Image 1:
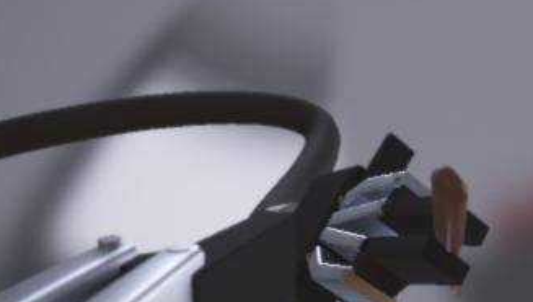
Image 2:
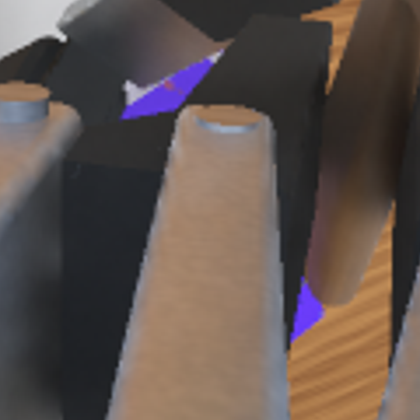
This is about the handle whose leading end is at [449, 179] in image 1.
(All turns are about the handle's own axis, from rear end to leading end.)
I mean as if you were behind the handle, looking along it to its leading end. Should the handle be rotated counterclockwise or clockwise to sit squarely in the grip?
Clockwise

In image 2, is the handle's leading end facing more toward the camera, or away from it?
Away

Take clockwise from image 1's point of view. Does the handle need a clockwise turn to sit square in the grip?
No

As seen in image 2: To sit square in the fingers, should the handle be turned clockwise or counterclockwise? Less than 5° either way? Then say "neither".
Clockwise

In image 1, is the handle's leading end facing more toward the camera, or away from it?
Toward
